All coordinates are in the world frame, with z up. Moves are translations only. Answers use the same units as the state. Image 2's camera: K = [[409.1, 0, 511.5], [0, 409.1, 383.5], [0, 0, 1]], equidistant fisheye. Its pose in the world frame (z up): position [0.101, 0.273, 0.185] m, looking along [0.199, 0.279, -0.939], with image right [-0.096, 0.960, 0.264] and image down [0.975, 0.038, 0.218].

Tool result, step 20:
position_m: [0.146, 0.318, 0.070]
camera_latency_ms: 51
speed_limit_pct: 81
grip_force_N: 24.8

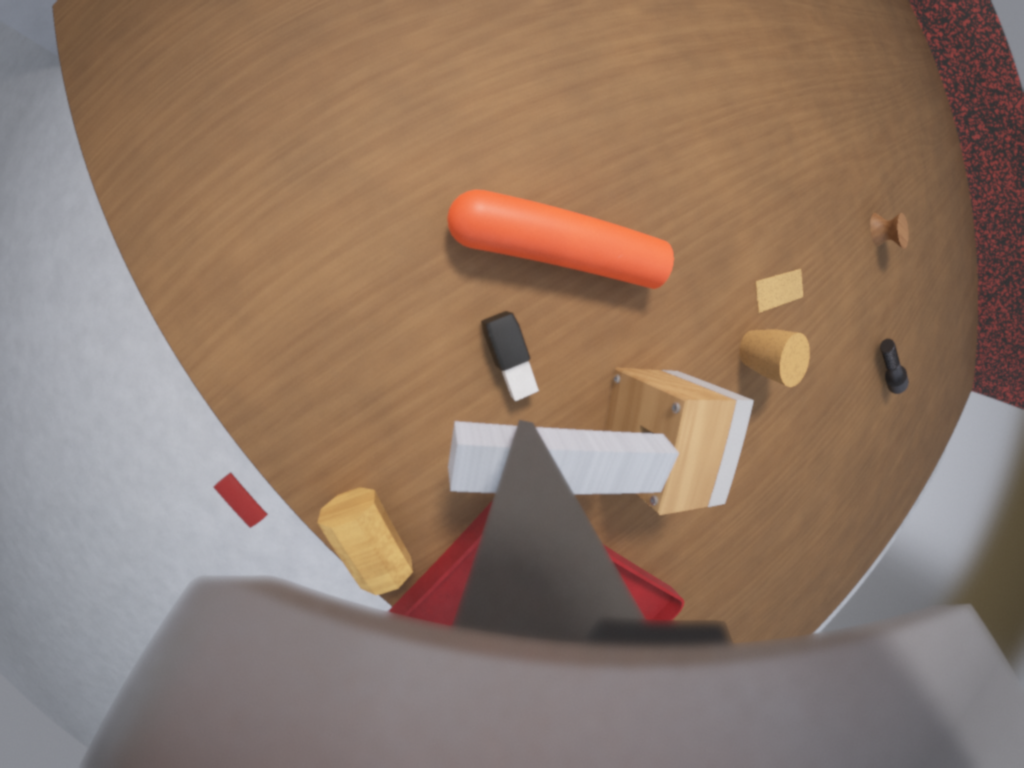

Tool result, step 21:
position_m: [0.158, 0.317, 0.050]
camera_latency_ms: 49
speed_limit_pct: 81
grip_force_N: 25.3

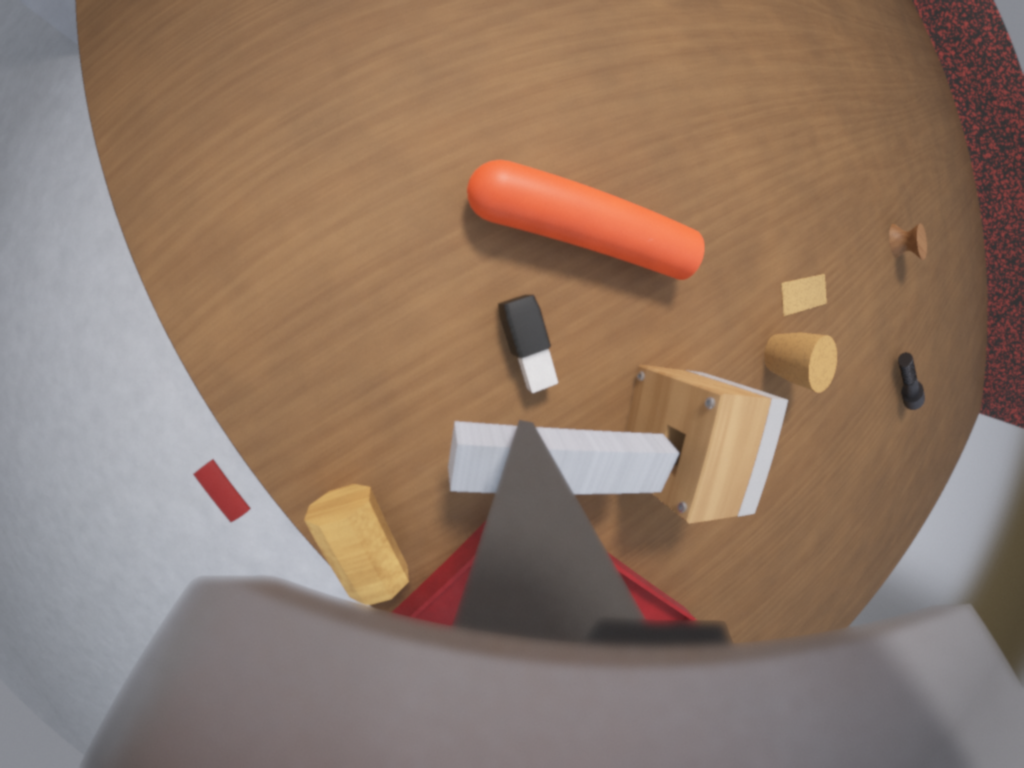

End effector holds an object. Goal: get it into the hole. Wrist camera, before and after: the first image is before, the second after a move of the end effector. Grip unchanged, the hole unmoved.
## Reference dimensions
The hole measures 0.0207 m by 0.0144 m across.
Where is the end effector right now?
[0.158, 0.317, 0.050]
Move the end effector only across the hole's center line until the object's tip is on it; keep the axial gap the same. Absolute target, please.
[0.156, 0.317, 0.040]
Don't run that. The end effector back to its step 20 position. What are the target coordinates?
[0.146, 0.318, 0.070]
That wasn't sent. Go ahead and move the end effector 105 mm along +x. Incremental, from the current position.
[0.105, 0.000, 0.000]
